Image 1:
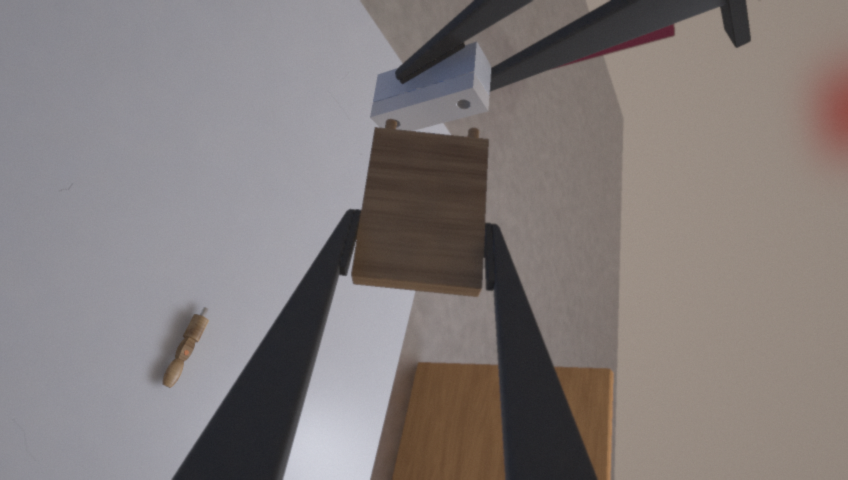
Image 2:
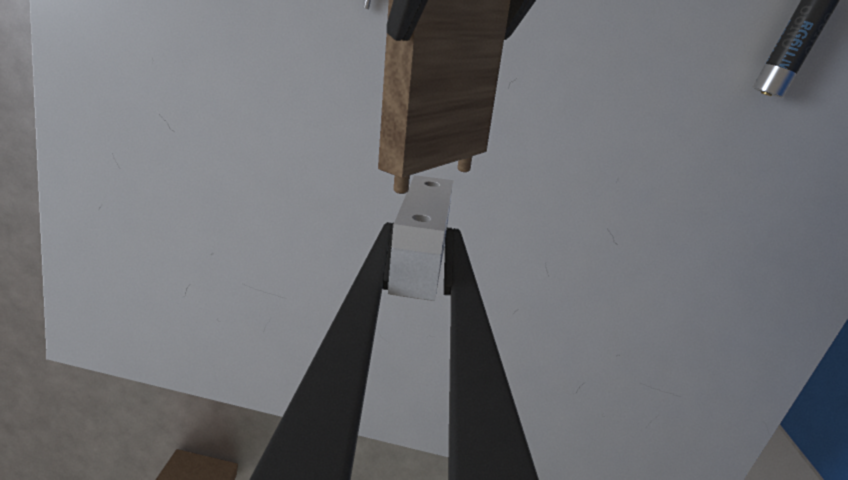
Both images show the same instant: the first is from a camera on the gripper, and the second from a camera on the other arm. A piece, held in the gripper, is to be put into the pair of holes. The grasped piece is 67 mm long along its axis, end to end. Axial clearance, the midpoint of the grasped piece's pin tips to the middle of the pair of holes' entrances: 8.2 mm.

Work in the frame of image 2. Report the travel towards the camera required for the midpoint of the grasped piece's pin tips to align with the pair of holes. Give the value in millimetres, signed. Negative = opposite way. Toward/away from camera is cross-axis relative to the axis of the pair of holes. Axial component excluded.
-4.4

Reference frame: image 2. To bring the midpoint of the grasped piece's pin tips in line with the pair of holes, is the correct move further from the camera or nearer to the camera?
Further

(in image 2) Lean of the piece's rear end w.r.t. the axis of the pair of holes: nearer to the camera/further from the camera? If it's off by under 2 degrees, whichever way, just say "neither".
neither

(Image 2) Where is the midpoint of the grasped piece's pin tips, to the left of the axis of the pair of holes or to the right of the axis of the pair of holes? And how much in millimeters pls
1.7 mm right

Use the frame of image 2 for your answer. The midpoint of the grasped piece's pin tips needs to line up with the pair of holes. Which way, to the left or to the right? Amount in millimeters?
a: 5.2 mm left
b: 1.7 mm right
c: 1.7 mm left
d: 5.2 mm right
c

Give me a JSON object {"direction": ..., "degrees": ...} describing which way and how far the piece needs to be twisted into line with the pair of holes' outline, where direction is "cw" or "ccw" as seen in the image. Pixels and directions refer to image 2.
{"direction": "ccw", "degrees": 32}

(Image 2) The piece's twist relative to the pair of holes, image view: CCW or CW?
CW
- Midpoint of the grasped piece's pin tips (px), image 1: (432, 125)
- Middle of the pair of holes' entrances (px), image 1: (427, 114)
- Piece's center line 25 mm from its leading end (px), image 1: (427, 179)
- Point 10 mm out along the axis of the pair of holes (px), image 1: (425, 134)
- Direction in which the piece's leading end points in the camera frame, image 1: [0.09, -0.90, 0.43]
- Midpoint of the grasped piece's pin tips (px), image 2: (434, 180)
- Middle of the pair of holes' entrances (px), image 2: (427, 199)
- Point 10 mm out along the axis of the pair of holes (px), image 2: (430, 170)
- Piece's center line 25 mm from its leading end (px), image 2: (443, 100)
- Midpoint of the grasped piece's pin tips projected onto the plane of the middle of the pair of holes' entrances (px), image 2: (431, 204)
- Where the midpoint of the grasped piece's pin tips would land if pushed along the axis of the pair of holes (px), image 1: (434, 109)

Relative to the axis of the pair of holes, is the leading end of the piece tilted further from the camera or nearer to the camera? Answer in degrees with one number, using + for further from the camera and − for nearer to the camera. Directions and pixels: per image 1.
0
